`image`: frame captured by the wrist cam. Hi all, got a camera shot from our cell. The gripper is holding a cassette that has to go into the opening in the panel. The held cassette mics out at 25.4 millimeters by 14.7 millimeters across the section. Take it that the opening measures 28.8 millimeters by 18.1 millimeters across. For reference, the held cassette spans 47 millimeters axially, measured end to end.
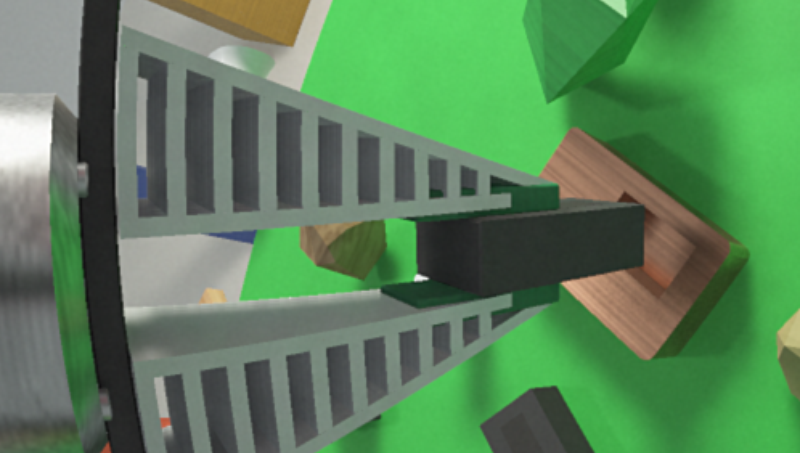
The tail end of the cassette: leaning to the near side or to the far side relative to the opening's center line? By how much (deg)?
far side, 12 degrees
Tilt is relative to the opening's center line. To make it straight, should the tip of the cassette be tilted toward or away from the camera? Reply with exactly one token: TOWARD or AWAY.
AWAY
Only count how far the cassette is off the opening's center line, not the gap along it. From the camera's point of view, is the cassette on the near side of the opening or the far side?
The near side.
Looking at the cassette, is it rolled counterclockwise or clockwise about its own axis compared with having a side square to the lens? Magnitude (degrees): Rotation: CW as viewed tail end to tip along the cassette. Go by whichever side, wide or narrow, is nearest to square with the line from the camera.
clockwise, 11 degrees
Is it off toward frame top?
Yes
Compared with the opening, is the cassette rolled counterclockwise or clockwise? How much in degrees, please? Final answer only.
counterclockwise, 29 degrees
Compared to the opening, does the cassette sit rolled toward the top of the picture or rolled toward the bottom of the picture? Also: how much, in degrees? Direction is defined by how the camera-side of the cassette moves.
up, 29 degrees
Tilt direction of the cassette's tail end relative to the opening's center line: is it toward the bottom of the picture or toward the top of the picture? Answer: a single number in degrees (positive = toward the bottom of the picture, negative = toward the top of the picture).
16
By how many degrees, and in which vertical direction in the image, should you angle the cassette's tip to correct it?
16° down
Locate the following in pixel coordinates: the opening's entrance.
(641, 243)
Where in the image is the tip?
(607, 229)
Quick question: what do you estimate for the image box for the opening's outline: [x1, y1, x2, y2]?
[590, 190, 696, 299]
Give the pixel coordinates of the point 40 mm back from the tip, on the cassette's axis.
(474, 247)
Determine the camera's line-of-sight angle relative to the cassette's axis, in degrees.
45 degrees
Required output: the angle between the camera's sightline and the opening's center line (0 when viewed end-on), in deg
27 degrees
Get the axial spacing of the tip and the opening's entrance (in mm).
25 mm
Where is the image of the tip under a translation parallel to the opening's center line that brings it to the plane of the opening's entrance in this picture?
(650, 241)
